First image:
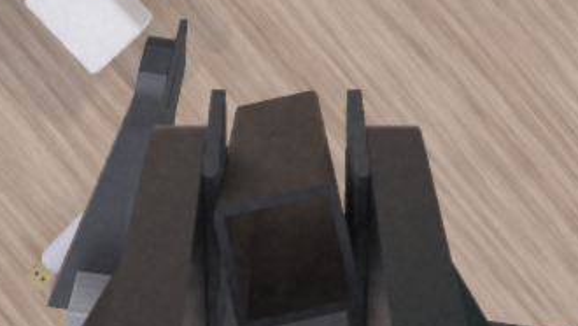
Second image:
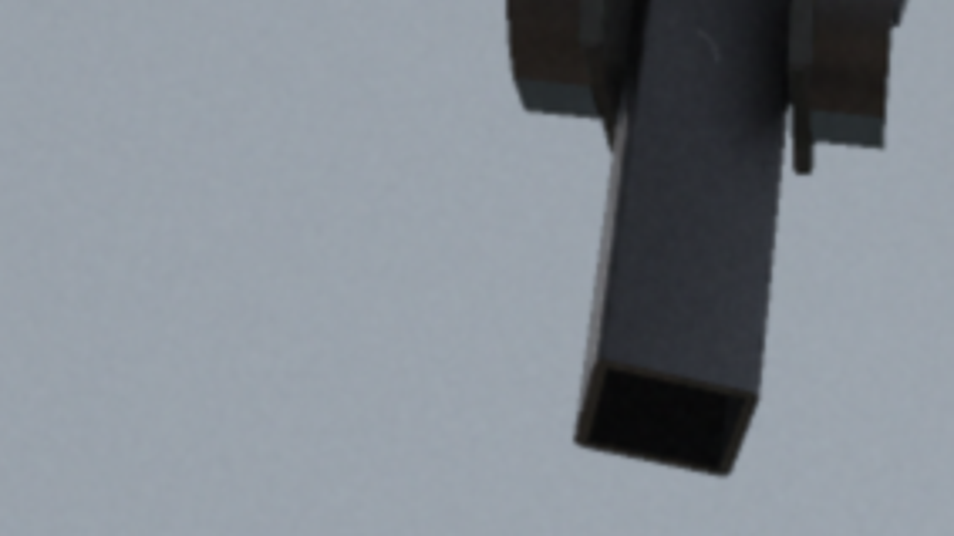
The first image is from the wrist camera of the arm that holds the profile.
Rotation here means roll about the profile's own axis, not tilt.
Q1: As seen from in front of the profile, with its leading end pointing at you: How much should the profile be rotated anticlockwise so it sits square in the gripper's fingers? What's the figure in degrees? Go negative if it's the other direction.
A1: 12
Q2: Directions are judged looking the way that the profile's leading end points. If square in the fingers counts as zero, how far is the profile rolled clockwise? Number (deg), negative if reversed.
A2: -12
